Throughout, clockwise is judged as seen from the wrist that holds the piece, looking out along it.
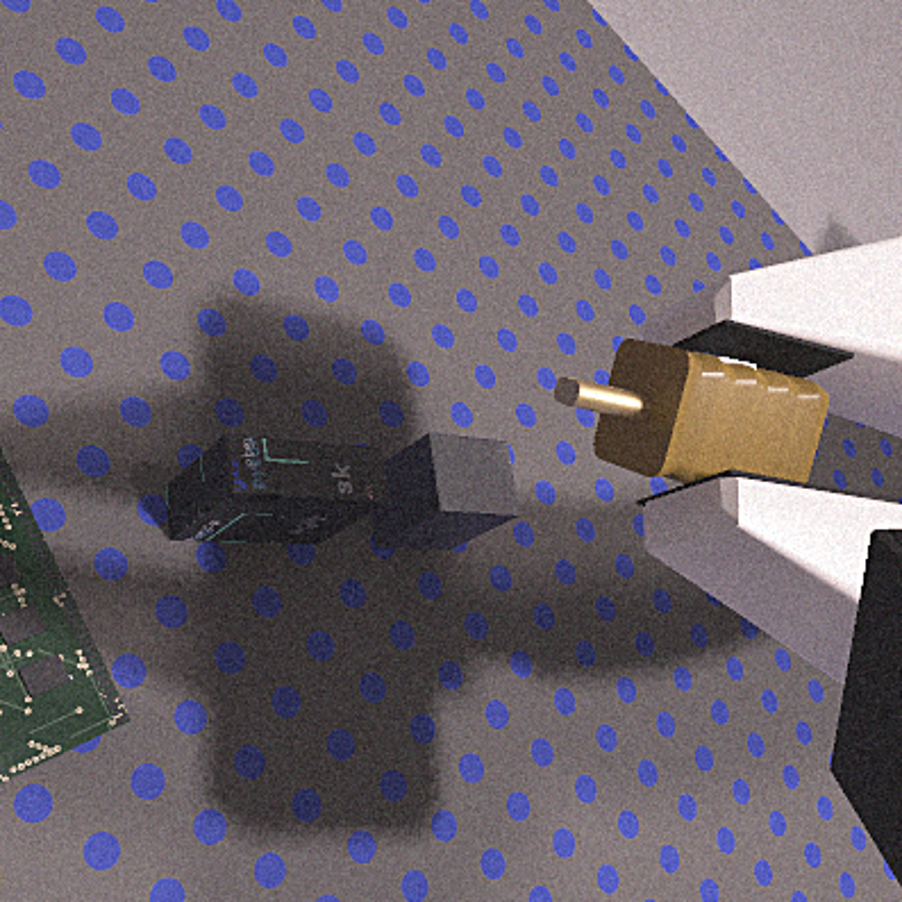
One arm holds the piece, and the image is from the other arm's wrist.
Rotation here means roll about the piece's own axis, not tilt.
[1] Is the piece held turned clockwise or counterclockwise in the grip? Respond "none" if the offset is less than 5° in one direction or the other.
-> Counterclockwise
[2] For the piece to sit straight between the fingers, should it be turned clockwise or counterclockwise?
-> Clockwise
